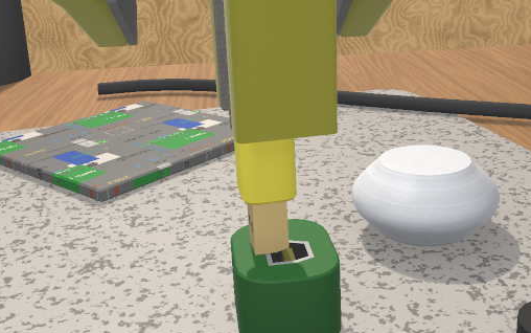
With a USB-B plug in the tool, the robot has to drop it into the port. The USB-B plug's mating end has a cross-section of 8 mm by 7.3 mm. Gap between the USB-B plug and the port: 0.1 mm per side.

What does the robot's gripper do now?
Roll the USB-B plug 4 degrees clockwise, as seen from its upper end. Move the USB-B plug 4 mm right and 3 mm toward the camera. Then slide it straight in.
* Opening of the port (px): [288, 251]
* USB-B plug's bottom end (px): [269, 245]
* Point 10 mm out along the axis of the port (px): [286, 207]
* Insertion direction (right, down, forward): [0.04, 0.96, 0.28]
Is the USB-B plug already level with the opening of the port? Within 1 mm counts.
Yes
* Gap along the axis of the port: 0 mm
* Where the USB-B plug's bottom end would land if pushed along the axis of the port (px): [269, 247]
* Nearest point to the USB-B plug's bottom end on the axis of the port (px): [288, 249]
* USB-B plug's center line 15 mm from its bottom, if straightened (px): [265, 178]
